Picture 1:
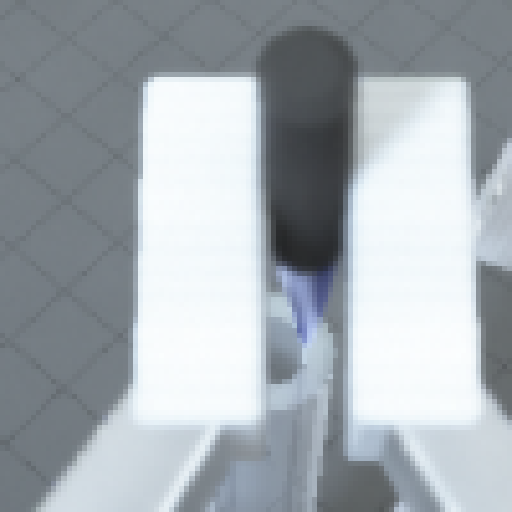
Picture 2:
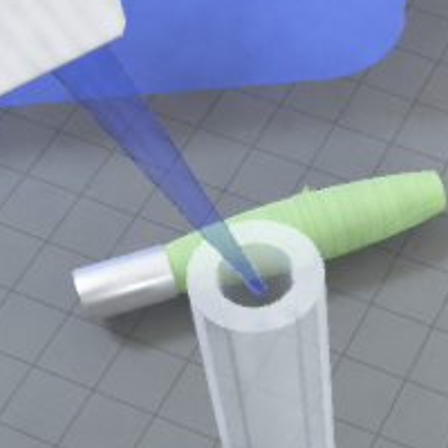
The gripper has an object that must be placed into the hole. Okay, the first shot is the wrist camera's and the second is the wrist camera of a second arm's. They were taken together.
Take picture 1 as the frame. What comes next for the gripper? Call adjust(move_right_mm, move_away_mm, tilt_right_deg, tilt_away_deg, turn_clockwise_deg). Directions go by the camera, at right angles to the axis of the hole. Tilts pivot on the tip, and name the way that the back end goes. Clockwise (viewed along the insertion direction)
adjust(-3.5, -0.1, 1, 19, 0)
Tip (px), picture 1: (307, 341)
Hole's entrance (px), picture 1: (269, 351)
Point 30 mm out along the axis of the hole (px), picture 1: (281, 178)
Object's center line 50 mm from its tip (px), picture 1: (307, 213)
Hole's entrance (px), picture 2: (255, 274)
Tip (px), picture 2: (260, 289)
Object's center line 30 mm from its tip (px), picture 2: (87, 66)
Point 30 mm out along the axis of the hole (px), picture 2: (221, 27)
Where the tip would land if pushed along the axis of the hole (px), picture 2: (262, 305)
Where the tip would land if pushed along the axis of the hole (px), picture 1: (305, 353)
